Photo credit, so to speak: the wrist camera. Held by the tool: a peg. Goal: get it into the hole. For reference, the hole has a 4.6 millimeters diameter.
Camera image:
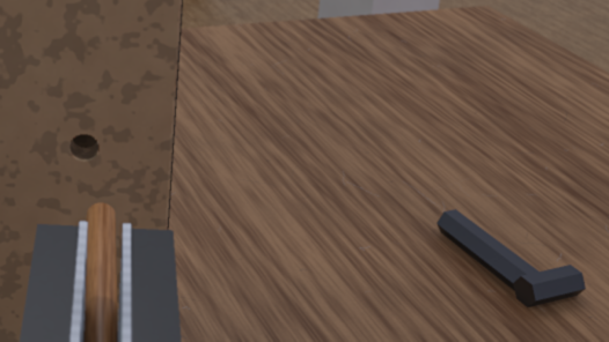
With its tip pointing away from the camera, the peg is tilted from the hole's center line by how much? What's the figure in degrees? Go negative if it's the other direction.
-1.7

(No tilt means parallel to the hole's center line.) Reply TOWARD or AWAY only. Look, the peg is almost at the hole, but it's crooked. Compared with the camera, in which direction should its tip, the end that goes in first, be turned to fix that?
AWAY

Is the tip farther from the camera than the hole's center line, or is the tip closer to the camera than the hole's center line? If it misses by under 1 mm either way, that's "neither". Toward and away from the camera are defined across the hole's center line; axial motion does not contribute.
neither
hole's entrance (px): [84, 147]
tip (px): [100, 215]
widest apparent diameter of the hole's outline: 28 px
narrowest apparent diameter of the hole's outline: 25 px
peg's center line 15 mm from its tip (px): [100, 279]
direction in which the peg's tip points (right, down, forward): [0.03, -0.37, 0.93]
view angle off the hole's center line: 27.6°
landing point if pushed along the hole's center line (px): [104, 145]
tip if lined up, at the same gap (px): [78, 217]
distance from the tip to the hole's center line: 3.3 mm
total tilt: 2.3°
